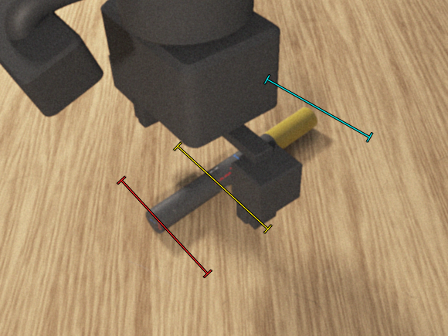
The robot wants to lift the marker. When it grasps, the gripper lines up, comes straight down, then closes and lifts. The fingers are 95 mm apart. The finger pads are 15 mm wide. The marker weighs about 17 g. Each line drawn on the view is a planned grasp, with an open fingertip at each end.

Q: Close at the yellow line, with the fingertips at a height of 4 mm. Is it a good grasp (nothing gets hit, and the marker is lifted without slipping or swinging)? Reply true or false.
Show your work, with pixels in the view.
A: Open fingertips: (177, 146) and (267, 229)
Way in: clear.
The fingers overlap it by 12 mm from their tips.
Width at the pads: 16 mm
Once gripped, the pads press on it head-on.
Weight: about 17 g
Center of mass: (238, 165), 18 mm horizontally from the middle of where it's gripped
The pads can hold that.
Answer: true
